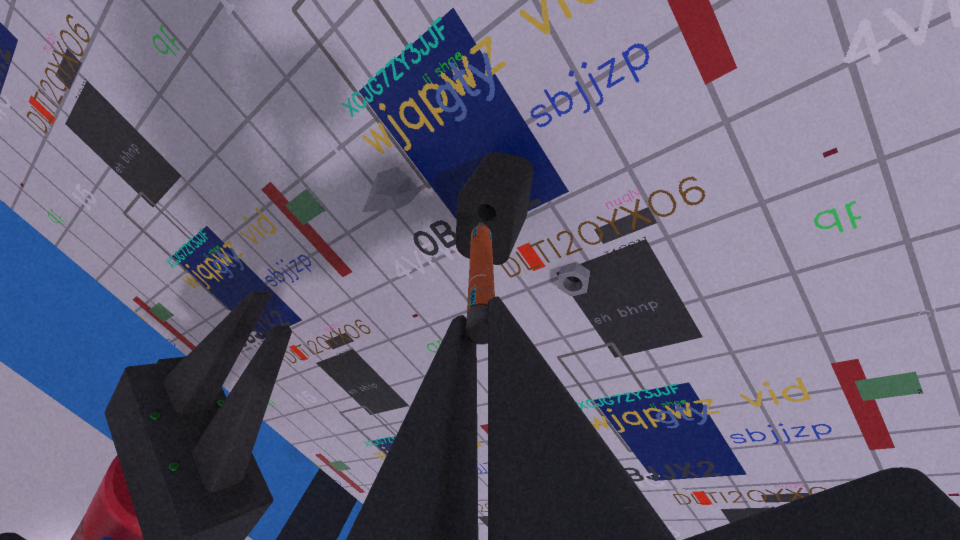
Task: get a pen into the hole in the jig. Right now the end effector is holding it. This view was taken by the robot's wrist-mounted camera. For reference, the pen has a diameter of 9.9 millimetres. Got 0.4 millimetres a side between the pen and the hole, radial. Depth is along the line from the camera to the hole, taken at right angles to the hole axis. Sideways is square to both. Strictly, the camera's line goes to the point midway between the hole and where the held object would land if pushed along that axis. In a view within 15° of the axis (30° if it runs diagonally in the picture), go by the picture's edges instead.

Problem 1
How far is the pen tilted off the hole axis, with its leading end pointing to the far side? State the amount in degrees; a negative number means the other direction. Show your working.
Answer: Leading end at (481, 221)
50 mm back along its center line: (481, 261)
If it were straight, that would be at (447, 279)
The difference has a component of 27.4 px to the near side
At about 1.72 px/mm, that's 27.4 / 1.72 = 15.9 mm
Its rear end leans asin(15.9 / 50) = 19° that way, so its leading end points to the far side
Answer: 19

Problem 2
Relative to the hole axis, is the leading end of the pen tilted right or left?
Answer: left

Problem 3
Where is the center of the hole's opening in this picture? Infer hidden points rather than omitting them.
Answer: (486, 213)

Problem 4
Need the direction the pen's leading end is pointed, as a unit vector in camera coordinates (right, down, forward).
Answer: [0.00, -0.43, 0.90]

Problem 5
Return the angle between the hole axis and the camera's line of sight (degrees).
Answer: 35 degrees

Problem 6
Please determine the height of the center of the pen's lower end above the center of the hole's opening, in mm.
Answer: 9.1 mm

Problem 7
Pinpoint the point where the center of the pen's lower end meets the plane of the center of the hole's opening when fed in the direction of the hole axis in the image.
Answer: (486, 213)
